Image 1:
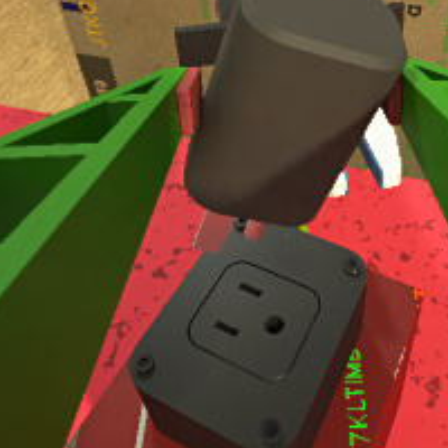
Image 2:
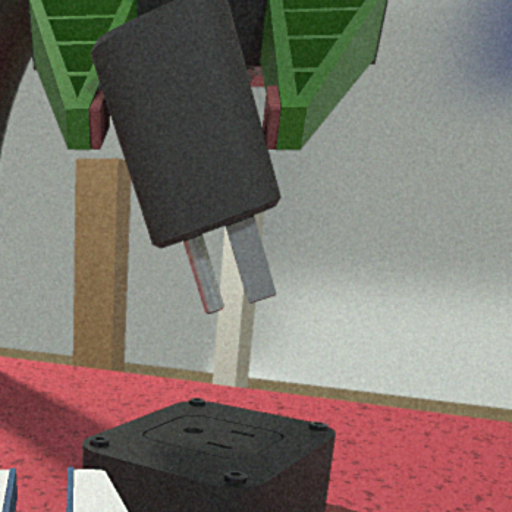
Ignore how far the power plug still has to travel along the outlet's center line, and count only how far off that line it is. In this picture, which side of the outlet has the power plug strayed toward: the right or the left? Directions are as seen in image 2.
It has strayed toward the right.
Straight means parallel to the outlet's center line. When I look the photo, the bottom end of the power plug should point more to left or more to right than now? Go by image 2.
left
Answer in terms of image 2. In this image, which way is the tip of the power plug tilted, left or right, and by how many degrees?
Right, 21.1 degrees
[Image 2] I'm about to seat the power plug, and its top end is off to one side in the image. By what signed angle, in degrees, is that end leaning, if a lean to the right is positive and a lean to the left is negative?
-21.1°
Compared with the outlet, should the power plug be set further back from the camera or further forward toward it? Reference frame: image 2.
Further back
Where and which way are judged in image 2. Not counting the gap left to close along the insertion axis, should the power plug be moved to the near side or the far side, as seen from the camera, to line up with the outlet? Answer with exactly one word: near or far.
far
